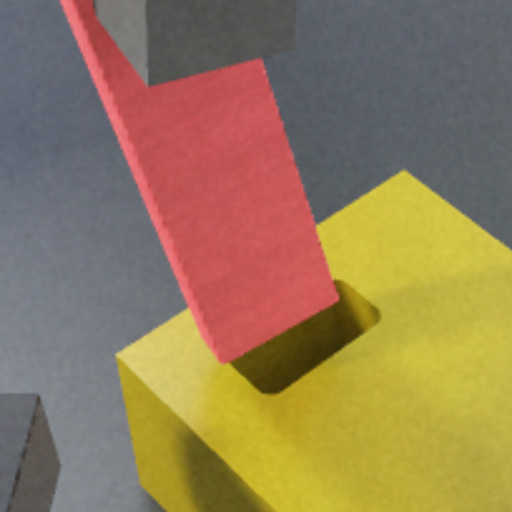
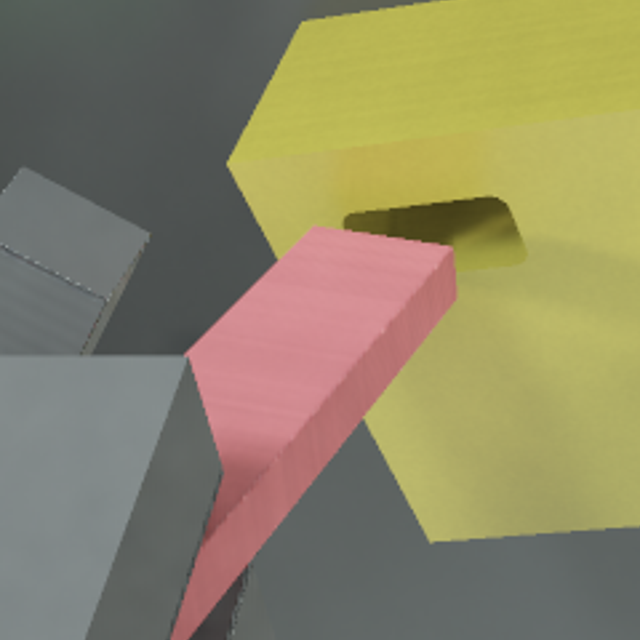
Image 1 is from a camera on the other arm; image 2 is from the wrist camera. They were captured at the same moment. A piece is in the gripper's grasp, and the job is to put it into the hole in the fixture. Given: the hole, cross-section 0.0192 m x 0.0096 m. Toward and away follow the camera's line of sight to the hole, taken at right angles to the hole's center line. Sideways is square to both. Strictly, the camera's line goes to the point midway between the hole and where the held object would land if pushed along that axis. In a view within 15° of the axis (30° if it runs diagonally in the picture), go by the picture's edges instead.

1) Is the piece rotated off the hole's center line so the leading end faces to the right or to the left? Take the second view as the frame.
right
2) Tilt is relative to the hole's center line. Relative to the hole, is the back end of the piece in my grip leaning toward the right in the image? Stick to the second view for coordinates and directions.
No
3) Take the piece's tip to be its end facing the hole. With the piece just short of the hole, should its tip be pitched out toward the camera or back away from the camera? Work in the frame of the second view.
Out toward the camera
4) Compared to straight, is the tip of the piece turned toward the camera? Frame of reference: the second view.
No
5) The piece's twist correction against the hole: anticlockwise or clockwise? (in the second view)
The twist correction is anticlockwise.
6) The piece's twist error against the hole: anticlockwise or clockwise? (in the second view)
The twist error is clockwise.
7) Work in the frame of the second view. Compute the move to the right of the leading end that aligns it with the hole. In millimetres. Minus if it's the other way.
4.0
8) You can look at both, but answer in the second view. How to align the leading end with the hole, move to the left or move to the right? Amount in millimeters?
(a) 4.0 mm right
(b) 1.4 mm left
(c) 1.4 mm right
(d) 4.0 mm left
a
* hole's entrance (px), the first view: [304, 334]
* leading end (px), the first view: [271, 320]
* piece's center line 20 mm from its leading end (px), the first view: [224, 194]
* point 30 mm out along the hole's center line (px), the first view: [297, 157]
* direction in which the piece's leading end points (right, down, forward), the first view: [0.18, 0.75, 0.63]
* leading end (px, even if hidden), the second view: [386, 261]
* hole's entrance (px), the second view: [435, 239]
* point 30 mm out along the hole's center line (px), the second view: [361, 439]
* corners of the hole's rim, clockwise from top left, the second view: [336, 214], [504, 194], [532, 263], [370, 282]
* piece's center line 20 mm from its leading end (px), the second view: [299, 359]
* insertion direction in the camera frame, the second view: [0.10, -0.69, 0.71]
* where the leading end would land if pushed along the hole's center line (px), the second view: [397, 233]
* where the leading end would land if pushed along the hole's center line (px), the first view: [272, 344]
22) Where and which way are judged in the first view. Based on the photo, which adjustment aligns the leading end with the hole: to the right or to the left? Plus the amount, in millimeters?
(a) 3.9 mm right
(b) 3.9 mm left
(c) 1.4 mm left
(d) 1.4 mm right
a
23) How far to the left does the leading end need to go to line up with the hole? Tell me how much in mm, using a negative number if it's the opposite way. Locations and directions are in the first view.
-3.9
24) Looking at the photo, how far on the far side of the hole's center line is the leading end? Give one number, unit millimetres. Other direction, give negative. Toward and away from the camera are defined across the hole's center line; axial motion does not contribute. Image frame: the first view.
-1.2
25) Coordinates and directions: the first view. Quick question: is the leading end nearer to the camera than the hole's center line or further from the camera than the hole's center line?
nearer
